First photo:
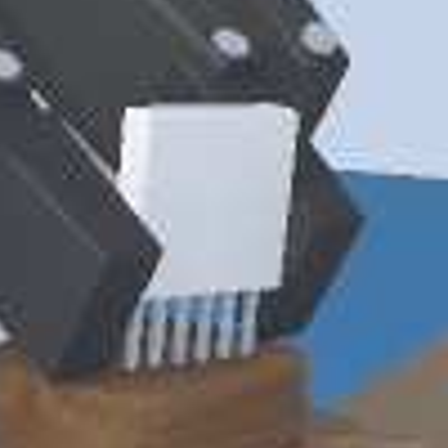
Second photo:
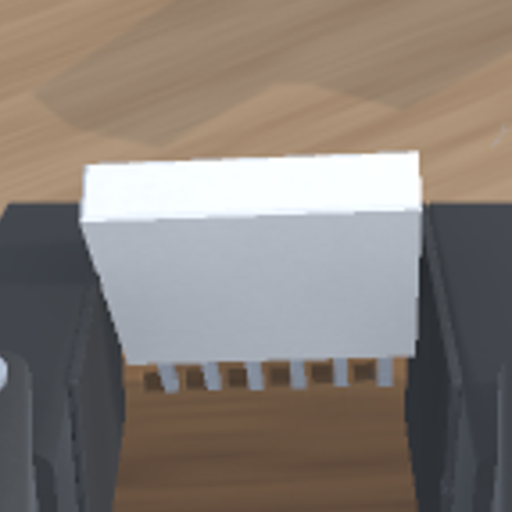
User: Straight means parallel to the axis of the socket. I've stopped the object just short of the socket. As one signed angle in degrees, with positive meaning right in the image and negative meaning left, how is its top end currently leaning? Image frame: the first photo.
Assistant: 6°

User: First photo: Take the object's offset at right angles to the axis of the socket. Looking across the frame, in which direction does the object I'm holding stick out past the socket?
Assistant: To the left.

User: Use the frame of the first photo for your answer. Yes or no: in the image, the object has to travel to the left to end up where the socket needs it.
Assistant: No

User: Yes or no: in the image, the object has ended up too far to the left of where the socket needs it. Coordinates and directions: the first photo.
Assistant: Yes
